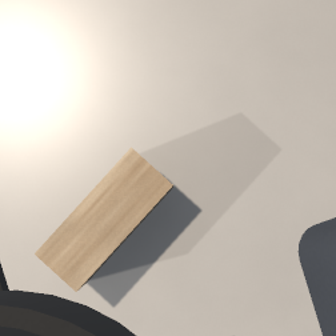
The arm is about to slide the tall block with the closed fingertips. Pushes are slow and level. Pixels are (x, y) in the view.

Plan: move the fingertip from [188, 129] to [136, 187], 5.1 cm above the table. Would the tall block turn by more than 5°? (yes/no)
no
